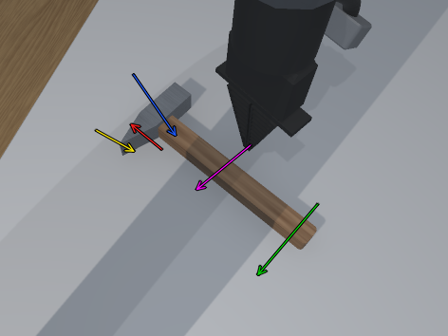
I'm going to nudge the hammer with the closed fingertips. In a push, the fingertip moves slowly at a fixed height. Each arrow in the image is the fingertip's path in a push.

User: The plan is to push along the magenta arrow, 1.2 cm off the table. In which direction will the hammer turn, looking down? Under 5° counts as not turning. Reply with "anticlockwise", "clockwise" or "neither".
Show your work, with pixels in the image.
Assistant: The push goes from [250, 145] to [196, 189].
In the image, it goes mostly left.
The center of mass is at [167, 123].
The push's line passes below the center of mass.
Pushing left, below the center of mass, turns it clockwise.
Answer: clockwise
